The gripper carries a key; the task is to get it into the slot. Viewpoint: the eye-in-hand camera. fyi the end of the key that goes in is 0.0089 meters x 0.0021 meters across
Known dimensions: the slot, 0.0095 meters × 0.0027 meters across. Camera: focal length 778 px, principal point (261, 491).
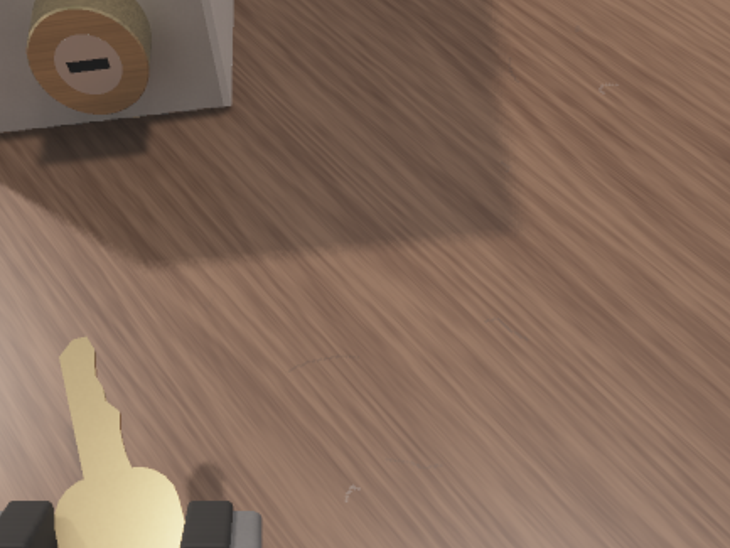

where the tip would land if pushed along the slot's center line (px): (109, 75)
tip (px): (80, 340)

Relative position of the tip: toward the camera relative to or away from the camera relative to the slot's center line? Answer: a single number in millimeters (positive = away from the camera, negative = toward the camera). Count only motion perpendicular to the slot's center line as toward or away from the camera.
+1.1

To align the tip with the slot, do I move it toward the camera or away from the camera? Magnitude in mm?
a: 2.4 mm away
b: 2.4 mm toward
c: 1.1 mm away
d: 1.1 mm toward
d
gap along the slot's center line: 71.1 mm

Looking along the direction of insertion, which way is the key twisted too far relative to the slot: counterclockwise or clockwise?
clockwise
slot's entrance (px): (88, 65)
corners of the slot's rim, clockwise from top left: (65, 62), (107, 57), (111, 68), (70, 73)
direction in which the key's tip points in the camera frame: [-0.26, -0.91, 0.31]
